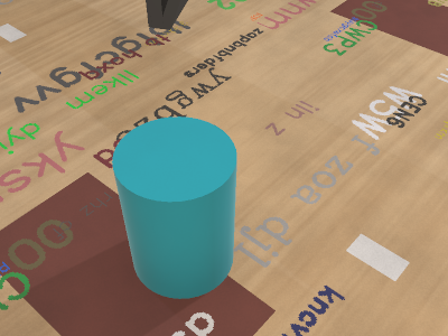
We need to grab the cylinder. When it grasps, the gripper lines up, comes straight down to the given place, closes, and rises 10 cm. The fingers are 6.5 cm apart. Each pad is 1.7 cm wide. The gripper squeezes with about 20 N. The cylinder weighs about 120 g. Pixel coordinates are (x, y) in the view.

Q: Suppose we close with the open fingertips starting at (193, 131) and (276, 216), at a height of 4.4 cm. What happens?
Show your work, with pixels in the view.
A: Way in: clear.
The fingers overlap it by 2.3 cm from their tips.
They meet a corner or a slope.
That's too steep for friction to hold.
Answer: It slips out as the fingers close.
